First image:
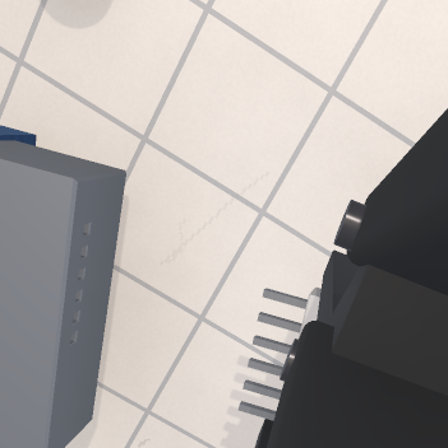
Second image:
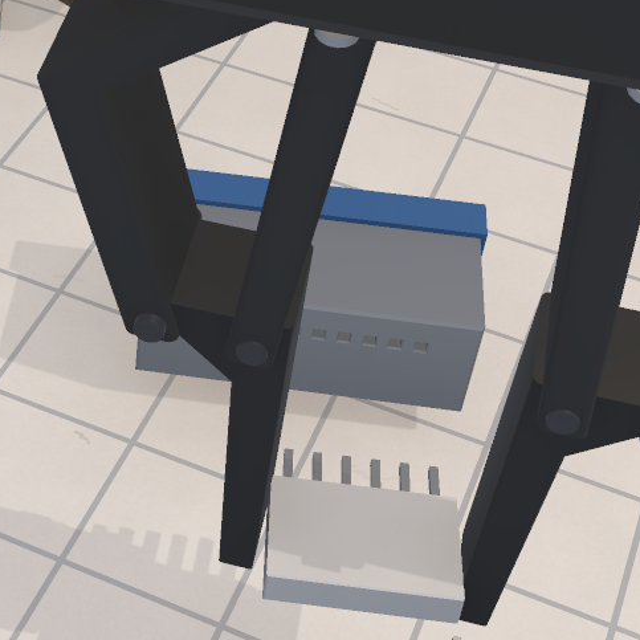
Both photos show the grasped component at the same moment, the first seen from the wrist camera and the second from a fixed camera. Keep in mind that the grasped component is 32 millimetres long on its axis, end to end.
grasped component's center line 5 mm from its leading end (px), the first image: (275, 357)
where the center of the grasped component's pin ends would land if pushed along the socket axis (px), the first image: (55, 299)

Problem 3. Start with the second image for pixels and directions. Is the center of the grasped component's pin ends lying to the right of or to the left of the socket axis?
right

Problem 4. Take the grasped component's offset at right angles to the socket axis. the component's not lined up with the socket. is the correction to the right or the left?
to the left
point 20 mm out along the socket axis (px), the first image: (169, 309)

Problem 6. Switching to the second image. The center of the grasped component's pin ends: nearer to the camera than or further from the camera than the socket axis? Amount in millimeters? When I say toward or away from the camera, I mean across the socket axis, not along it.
10.3 mm nearer

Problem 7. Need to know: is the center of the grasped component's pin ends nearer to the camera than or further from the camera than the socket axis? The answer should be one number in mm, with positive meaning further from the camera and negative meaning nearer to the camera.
-10.3
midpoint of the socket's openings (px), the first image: (80, 285)
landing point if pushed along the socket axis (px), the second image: (364, 302)
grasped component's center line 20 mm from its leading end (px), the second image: (361, 545)

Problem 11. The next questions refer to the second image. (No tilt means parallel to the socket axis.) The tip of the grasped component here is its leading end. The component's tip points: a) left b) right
a

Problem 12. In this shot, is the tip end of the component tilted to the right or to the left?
It's tilted to the left.
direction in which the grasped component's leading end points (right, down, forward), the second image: [0.11, -0.59, 0.80]
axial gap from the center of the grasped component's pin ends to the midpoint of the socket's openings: 40.5 mm

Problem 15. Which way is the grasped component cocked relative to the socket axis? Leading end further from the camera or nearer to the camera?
further

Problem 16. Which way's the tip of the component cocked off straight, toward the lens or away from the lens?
Away
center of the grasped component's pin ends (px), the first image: (251, 350)
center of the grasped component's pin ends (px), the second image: (360, 460)
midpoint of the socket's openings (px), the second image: (357, 339)
